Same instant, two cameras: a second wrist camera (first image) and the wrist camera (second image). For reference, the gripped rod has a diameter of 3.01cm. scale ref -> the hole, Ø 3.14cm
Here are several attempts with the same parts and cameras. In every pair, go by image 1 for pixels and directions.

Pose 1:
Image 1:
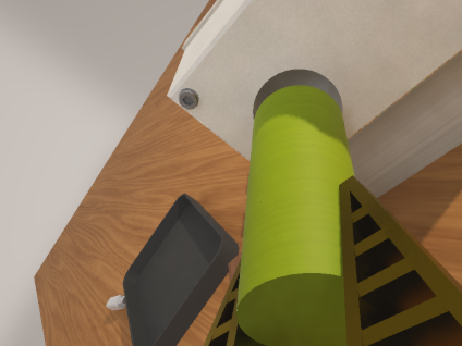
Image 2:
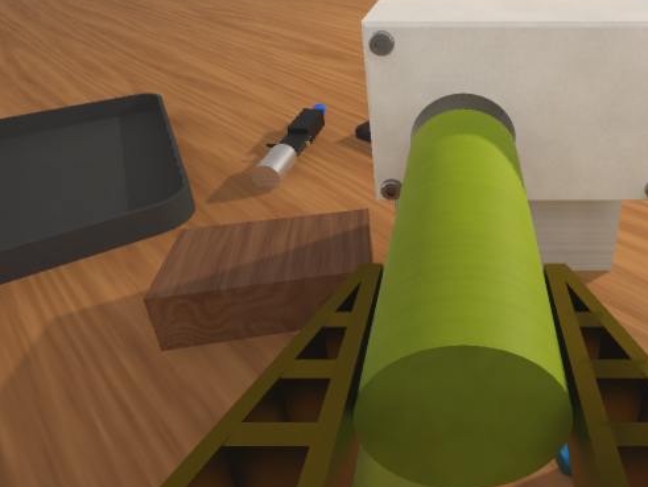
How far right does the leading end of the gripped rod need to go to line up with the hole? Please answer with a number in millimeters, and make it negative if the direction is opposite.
0

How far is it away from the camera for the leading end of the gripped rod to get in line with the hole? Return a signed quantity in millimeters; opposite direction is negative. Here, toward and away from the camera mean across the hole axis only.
0

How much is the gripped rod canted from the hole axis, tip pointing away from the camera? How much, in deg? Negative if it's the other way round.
0

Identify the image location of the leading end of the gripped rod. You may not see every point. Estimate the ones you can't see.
(298, 129)

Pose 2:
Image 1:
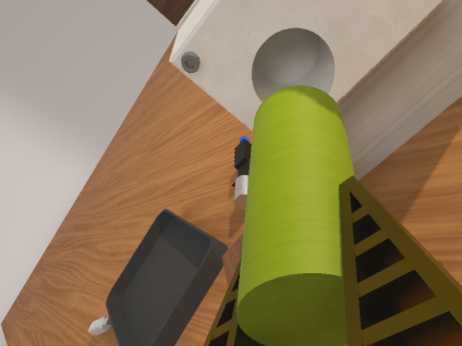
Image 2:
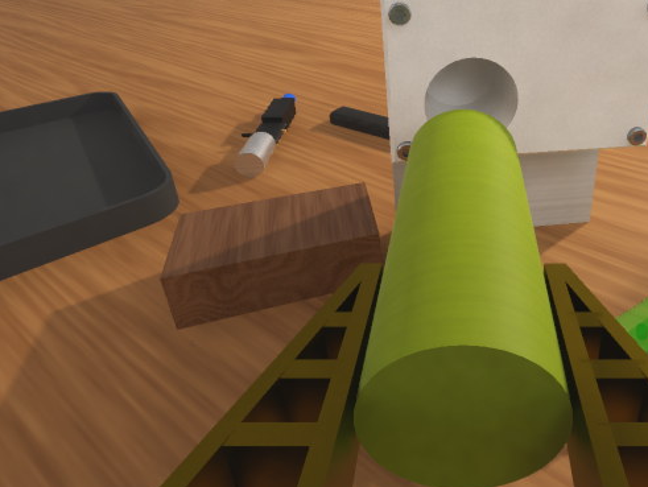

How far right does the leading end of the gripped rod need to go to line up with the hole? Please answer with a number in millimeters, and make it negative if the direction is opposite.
4

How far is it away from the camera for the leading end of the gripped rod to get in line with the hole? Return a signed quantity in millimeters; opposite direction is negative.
-7

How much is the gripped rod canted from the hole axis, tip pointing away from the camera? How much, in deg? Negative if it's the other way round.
-3

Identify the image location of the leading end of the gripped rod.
(298, 129)

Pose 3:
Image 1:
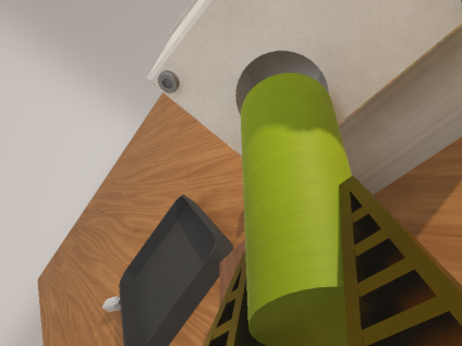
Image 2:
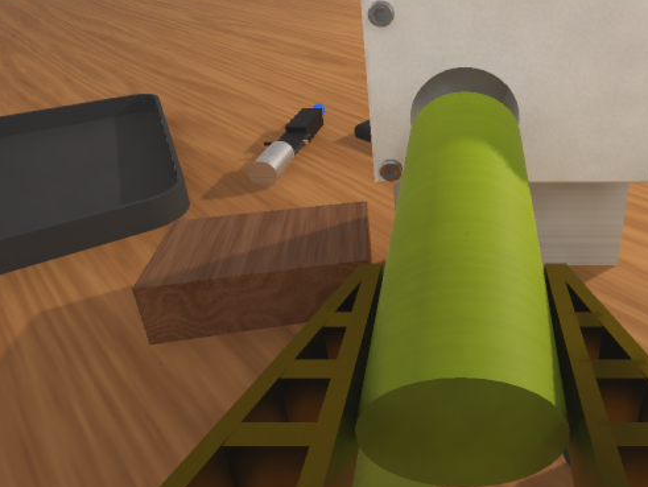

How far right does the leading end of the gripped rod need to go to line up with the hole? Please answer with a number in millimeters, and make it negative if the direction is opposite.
-2

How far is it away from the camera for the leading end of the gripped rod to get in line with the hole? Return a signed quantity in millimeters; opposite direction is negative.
-2

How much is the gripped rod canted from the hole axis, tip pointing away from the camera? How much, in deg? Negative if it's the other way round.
-7

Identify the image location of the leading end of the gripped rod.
(287, 117)
